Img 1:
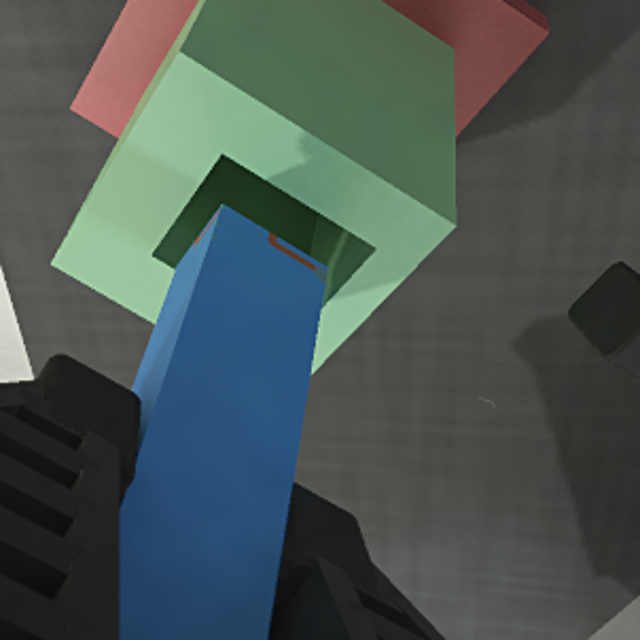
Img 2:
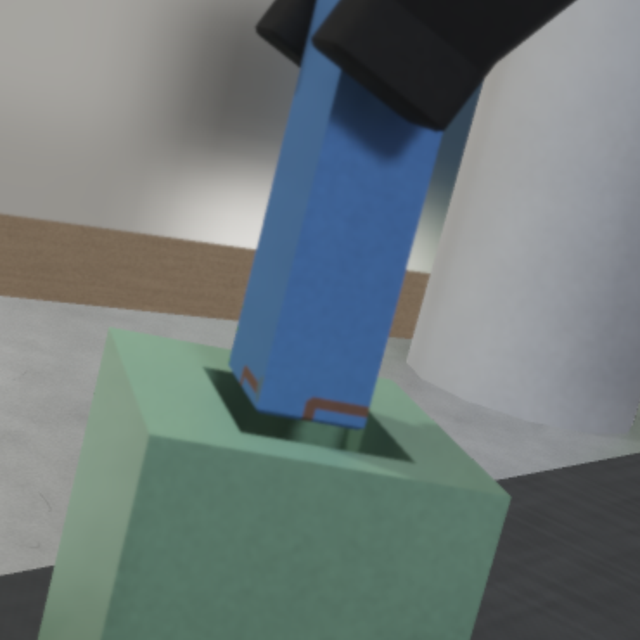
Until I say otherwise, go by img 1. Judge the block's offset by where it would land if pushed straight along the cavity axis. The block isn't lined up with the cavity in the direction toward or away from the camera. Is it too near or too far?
Too far
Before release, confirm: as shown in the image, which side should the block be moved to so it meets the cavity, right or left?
Right
